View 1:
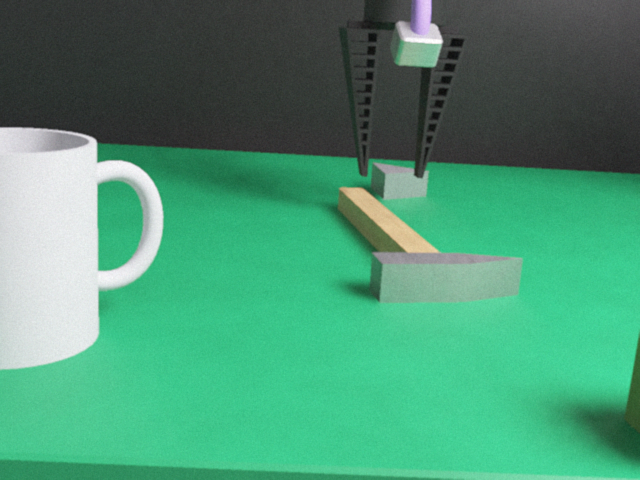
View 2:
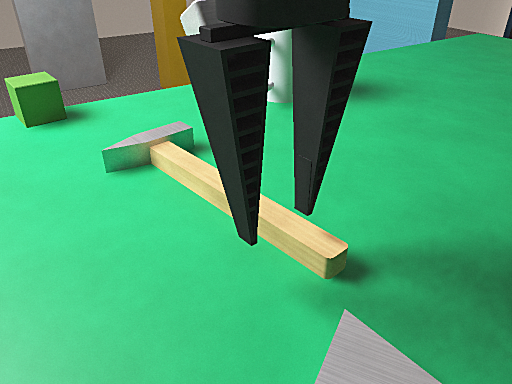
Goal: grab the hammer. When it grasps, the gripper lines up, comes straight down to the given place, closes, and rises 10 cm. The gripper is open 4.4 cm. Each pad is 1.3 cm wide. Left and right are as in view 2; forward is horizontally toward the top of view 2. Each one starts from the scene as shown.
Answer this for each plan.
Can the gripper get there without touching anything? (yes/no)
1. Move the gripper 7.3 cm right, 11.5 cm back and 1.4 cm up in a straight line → yes
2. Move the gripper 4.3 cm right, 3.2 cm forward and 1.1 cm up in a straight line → yes
